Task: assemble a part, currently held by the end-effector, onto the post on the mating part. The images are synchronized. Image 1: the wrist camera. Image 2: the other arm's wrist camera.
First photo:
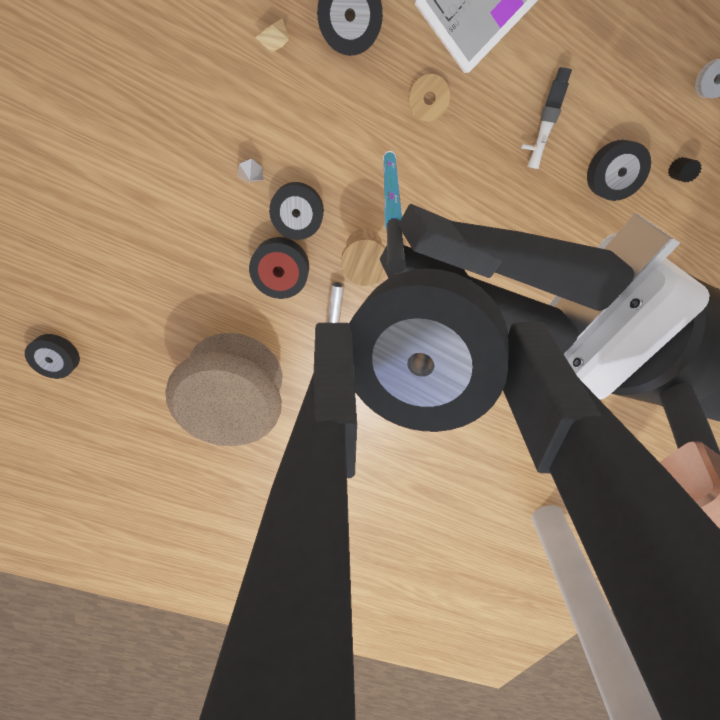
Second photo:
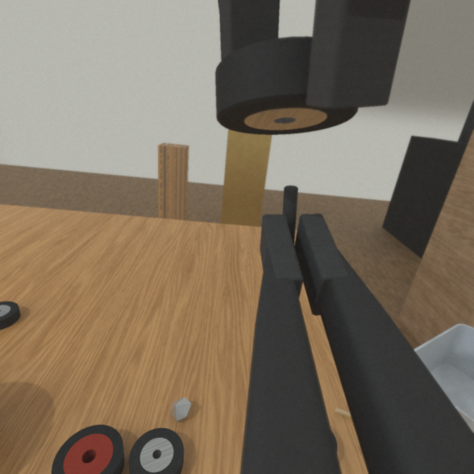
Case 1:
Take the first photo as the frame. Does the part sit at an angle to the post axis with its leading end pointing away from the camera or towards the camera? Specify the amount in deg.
10° away

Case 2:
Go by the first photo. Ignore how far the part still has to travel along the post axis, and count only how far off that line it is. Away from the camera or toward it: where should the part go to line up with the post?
Toward it

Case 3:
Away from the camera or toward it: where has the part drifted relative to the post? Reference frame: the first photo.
Away from it

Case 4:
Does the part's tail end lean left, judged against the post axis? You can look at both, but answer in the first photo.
yes

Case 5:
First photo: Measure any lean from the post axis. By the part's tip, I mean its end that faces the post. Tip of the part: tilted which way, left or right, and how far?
13° to the right
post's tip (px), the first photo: (396, 266)
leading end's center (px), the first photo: (429, 341)
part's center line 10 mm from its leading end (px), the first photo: (423, 357)
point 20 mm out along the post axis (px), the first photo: (398, 297)
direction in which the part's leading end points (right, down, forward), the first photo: [0.28, -0.48, 0.83]
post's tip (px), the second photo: (291, 186)
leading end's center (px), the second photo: (284, 120)
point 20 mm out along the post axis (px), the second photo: (294, 134)
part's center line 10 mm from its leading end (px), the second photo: (284, 87)
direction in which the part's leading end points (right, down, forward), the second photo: [0.02, 0.99, 0.14]
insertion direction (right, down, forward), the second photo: [0.01, 0.91, 0.41]
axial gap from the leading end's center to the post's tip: 25.3 mm
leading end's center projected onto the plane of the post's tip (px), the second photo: (281, 196)
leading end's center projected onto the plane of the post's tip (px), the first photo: (422, 298)
